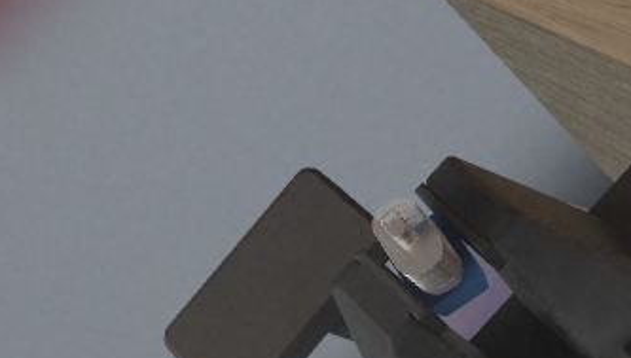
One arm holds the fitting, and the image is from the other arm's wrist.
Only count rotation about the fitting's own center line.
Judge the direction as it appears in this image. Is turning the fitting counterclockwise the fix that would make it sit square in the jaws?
yes
